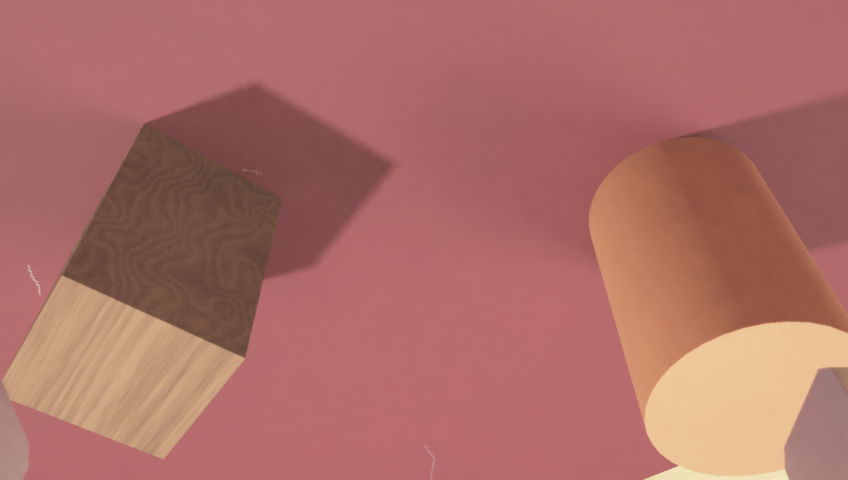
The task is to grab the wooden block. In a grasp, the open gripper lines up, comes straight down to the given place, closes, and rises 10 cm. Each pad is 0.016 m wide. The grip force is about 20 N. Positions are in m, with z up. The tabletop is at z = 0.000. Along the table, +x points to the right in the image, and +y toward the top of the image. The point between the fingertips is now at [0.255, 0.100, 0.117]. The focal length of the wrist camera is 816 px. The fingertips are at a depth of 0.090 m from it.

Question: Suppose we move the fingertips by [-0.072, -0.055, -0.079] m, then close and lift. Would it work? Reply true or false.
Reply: true
